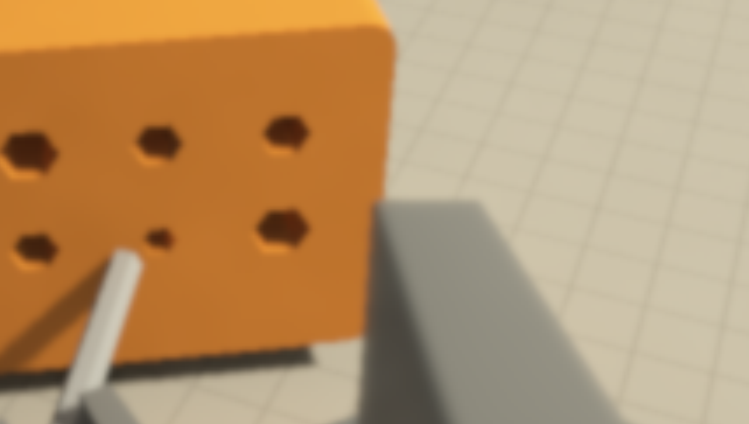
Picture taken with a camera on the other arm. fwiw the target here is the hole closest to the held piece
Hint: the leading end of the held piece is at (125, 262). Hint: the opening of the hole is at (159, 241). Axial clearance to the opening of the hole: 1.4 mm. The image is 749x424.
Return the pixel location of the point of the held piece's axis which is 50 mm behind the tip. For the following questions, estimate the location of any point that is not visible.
(72, 414)
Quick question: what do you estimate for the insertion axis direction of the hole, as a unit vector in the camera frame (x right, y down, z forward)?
[-0.10, -0.52, 0.85]
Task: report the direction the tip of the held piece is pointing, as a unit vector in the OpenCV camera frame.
[0.22, -0.50, 0.84]
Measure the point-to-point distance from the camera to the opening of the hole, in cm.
33.2 cm
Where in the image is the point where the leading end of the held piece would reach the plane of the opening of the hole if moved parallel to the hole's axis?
(124, 259)
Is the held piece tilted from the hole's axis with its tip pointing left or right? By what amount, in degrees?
right, 18°
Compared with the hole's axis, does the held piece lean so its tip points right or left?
right
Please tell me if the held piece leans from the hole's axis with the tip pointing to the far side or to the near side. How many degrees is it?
far side, 3°
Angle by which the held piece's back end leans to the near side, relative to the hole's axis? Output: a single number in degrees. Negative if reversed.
3
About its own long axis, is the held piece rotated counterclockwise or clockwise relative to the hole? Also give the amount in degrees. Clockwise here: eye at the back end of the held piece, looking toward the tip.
Hard to tell from this view: somewhere between 26° clockwise and 6° counterclockwise. I'd look again from closer, or from another side.
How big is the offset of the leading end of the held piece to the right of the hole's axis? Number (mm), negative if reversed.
-8.5
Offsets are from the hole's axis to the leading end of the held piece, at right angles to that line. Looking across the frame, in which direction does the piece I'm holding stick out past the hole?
To the left.
